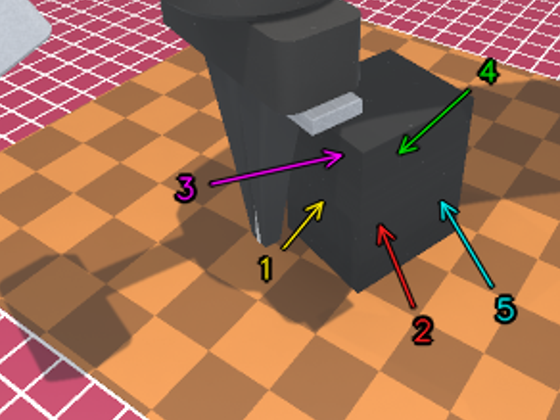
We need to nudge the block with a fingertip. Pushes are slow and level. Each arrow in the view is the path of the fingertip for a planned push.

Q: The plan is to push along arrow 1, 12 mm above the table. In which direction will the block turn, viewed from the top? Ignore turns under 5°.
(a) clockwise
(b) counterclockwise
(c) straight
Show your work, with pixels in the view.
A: The push goes from (283, 248) to (321, 202).
In the view, it goes mostly up.
The center of mass is at (374, 166). Projected to the push's height, it's at (372, 211).
The push's line passes left of the center of mass.
Pushing up, left of the center of mass, turns it clockwise.
Answer: a
